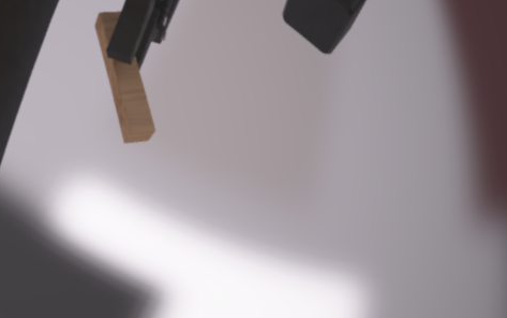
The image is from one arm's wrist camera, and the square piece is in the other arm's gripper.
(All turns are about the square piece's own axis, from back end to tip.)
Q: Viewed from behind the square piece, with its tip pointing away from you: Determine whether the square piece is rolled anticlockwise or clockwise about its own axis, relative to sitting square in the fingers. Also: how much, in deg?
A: 20 degrees anticlockwise
